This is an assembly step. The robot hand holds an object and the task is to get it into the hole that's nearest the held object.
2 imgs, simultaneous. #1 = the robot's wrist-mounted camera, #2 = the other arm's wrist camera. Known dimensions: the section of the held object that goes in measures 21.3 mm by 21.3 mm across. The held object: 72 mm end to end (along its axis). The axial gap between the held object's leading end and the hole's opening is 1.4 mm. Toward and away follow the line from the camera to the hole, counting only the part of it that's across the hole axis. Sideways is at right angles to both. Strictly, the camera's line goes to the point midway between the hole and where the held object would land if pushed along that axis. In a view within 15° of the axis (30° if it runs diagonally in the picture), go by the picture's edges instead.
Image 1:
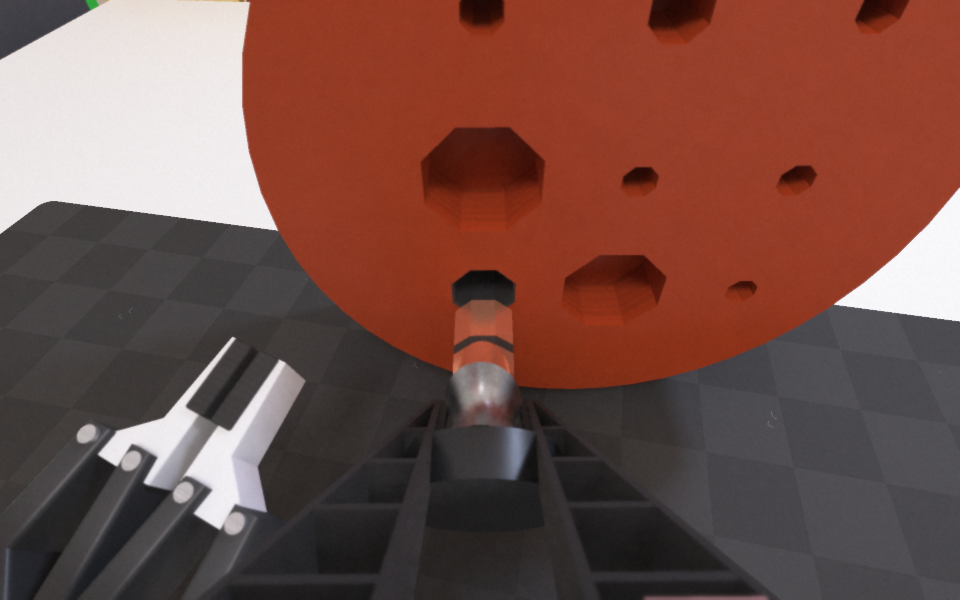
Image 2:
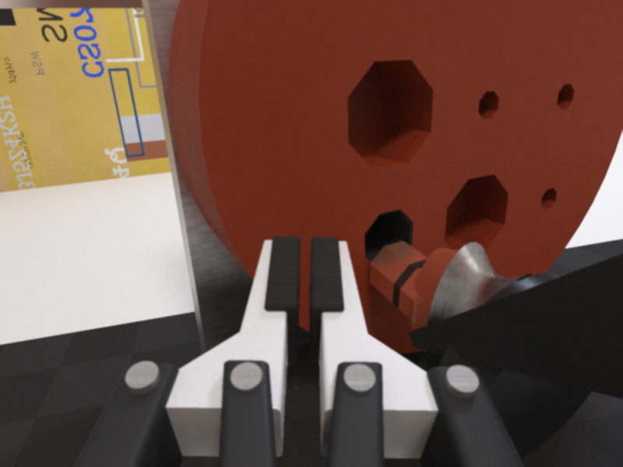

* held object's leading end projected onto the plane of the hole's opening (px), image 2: (389, 264)
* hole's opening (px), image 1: (483, 293)
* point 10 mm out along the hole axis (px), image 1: (483, 313)
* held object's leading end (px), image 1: (484, 315)
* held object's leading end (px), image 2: (391, 265)
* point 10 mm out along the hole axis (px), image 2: (405, 247)
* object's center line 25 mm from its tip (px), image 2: (432, 298)
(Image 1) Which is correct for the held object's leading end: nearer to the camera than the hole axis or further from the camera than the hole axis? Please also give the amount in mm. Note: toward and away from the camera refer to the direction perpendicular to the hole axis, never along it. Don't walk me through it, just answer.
11.0 mm further
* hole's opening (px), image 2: (389, 239)
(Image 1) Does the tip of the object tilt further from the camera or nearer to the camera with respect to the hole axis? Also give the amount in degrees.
6.6 deg nearer
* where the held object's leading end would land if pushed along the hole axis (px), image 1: (484, 313)
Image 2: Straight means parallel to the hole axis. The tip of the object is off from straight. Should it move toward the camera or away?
away
